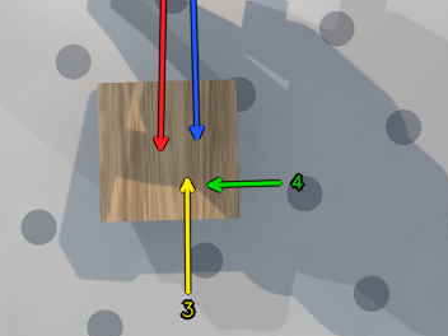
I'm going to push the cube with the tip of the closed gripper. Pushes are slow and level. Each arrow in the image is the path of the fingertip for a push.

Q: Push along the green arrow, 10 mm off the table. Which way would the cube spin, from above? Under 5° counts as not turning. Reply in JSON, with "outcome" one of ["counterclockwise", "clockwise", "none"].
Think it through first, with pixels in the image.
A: The push goes from [279, 182] to [209, 185].
In the image, it goes mostly left.
The center of mass is at [175, 151].
The push's line passes below the center of mass.
Pushing left, below the center of mass, turns it clockwise.
Answer: {"outcome": "clockwise"}
